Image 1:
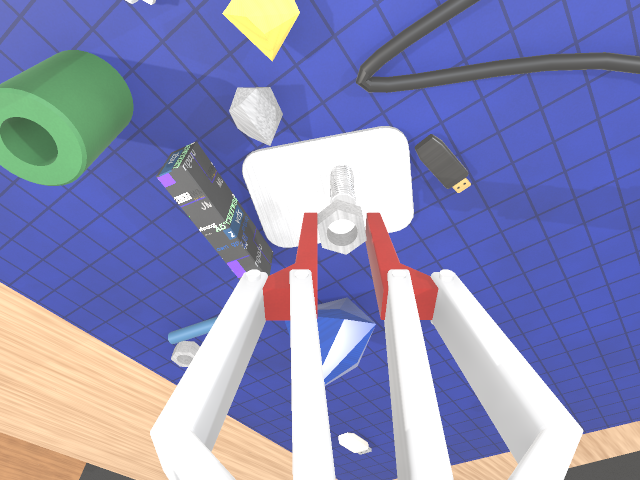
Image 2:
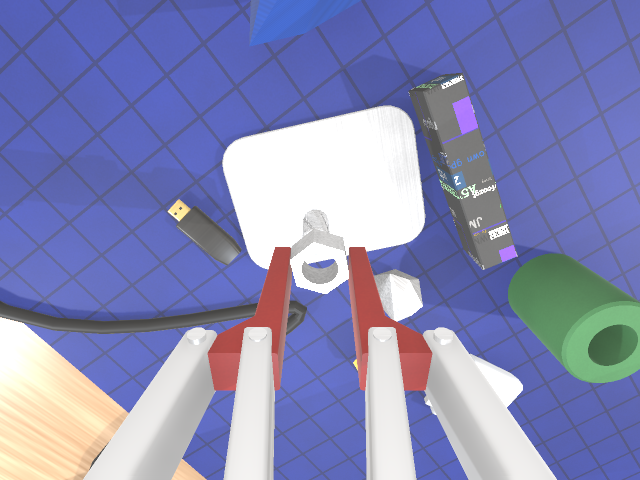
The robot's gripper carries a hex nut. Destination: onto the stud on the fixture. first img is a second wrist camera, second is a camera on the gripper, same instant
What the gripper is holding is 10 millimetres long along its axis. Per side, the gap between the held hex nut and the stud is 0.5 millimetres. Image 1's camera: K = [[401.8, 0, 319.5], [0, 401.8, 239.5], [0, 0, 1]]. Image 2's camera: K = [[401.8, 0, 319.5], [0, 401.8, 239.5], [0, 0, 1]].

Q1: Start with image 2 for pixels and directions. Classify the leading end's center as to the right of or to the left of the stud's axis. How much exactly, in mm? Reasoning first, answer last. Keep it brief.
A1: Leading end at (320, 254), stud at (316, 241)
Gap along the axis ≈ 12.9 mm
Pushed straight on, it lands at (319, 241)
Its miss has a component of 3.0 px right
Scale that way ≈ 2.49 px/mm
Offset = 3.0 / 2.49 = 1.2 mm
Answer: Right, 1.2 mm
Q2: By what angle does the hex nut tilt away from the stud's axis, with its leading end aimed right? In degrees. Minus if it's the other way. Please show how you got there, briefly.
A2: Leading end at (320, 254)
10 mm back along its center line: (320, 268)
If it were straight, that would be at (320, 265)
The difference has a component of 0.8 px left
At about 2.86 px/mm, that's 0.8 / 2.86 = 0.3 mm
Its tail end leans asin(0.3 / 10) = 2° that way, so its leading end points right
Answer: 2
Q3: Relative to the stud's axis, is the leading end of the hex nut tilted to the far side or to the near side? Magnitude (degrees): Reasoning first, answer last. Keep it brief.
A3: Leading end at (320, 254)
10 mm back along its center line: (320, 268)
If it were straight, that would be at (320, 265)
The difference has a component of 3.8 px to the far side
At about 2.6 px/mm, that's 3.8 / 2.6 = 1.5 mm
Its tail end leans asin(1.5 / 10) = 9° that way, so its leading end points to the near side
Answer: Near side, 9°
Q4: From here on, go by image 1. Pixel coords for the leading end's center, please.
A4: (341, 221)
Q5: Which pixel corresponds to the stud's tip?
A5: (343, 204)
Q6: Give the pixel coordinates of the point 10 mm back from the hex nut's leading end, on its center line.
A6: (342, 232)
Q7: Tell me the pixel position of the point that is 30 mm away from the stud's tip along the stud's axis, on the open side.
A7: (344, 246)
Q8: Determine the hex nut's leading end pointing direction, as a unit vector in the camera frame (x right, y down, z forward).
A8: [0.00, -0.52, 0.85]
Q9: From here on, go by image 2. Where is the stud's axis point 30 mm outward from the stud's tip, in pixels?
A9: (317, 274)
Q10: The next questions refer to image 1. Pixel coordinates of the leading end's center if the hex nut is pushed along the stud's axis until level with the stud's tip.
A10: (340, 204)
